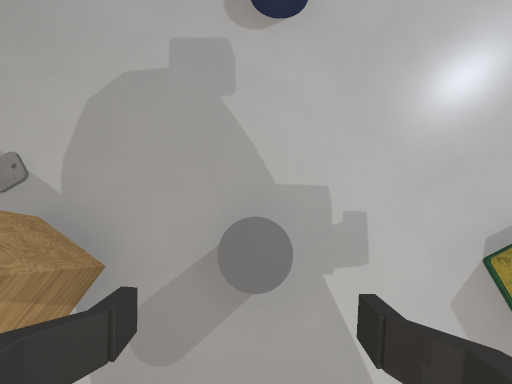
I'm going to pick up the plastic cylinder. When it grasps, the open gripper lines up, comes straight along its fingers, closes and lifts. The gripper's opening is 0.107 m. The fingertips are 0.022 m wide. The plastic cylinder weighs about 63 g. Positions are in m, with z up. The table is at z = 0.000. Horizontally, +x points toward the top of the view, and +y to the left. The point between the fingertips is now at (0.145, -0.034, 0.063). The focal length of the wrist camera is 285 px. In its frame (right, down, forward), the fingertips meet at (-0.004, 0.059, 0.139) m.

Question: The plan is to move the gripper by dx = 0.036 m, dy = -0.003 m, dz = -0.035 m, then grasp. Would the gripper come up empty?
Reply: No
